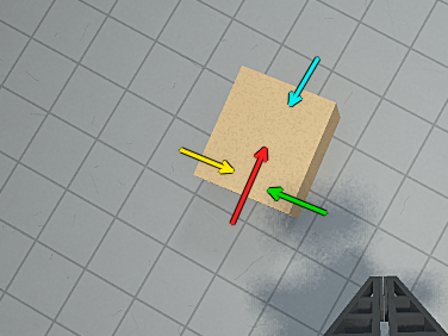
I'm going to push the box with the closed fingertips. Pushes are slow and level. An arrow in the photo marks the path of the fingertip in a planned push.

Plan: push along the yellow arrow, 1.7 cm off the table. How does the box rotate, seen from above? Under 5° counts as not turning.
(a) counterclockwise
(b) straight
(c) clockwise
a
